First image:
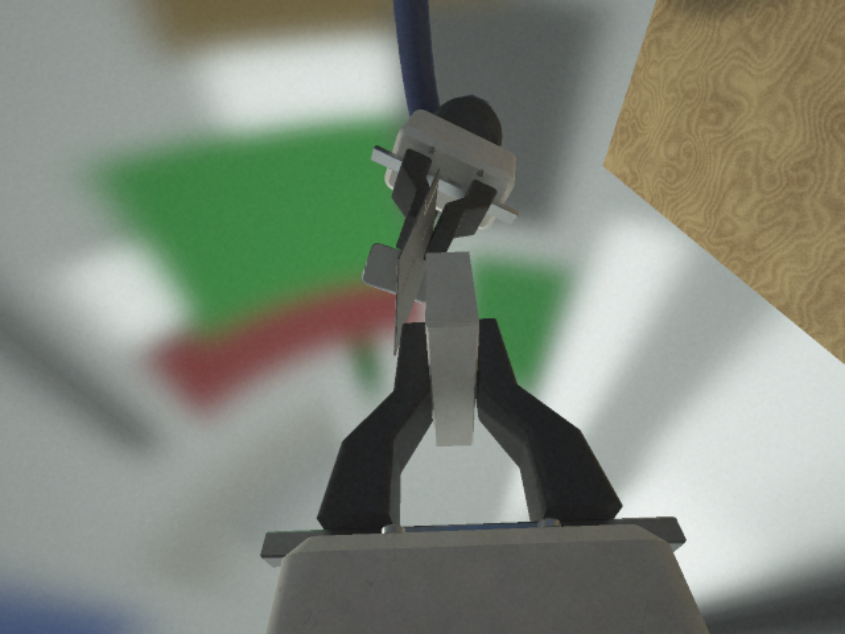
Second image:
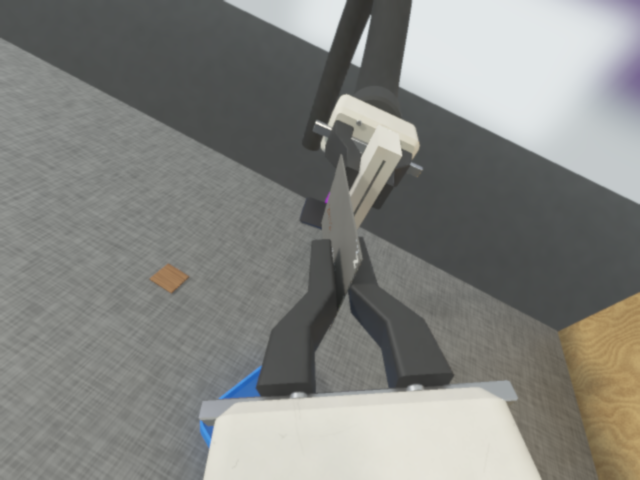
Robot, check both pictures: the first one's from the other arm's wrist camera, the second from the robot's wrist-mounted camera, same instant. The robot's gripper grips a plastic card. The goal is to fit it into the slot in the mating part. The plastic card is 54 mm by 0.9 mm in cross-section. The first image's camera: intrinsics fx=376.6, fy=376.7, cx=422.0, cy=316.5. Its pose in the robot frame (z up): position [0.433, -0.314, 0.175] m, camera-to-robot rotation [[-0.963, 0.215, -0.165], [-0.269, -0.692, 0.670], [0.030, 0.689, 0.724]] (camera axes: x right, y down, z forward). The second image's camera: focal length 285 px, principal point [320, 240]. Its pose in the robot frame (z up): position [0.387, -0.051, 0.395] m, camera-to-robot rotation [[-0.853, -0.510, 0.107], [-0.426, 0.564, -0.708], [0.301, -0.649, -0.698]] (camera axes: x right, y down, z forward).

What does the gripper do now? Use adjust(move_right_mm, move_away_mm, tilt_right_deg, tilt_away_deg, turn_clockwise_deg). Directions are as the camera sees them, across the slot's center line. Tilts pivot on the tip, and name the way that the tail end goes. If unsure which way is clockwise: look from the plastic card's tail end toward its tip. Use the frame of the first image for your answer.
adjust(21.9, 4.1, -11, 0, 8)
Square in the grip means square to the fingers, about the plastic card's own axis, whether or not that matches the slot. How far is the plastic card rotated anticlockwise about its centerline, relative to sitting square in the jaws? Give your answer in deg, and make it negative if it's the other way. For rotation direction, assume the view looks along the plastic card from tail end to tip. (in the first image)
-16
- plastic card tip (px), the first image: [396, 313]
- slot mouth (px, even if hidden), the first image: [449, 322]
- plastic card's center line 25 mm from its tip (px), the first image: [410, 277]
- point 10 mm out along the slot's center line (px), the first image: [448, 306]
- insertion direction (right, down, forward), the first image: [-0.01, 0.68, -0.74]
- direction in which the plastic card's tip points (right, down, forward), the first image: [-0.20, 0.66, -0.72]
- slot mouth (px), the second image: [364, 196]
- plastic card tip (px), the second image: [330, 191]
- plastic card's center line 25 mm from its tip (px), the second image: [333, 214]
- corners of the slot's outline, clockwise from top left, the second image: [382, 160], [385, 161], [348, 226], [346, 225]
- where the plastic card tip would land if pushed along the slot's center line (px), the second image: [330, 191]
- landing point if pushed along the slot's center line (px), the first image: [396, 314]
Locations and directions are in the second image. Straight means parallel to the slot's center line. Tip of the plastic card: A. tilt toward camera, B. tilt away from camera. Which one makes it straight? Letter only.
B
